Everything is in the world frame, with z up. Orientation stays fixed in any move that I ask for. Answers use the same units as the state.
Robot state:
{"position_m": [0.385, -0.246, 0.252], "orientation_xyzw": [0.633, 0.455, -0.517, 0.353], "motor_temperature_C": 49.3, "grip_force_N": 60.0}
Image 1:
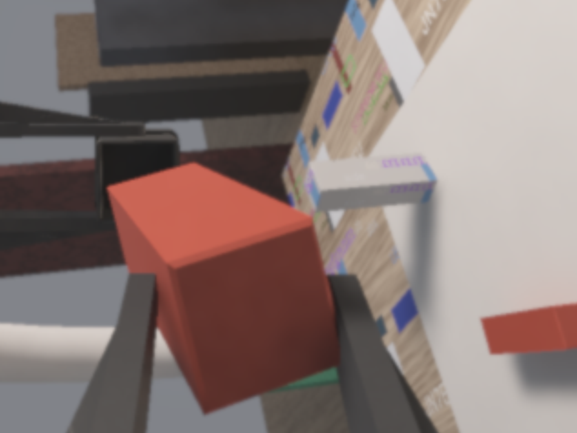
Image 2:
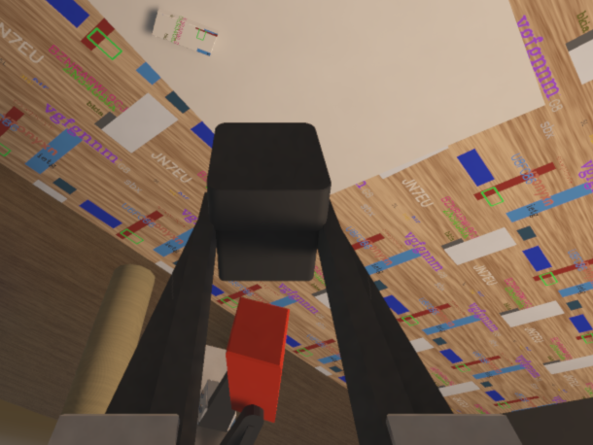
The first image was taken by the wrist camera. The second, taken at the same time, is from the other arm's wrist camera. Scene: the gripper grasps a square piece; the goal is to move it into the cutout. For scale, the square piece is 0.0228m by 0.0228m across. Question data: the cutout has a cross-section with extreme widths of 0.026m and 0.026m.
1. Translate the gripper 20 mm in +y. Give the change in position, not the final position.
[0.000, 0.020, 0.000]
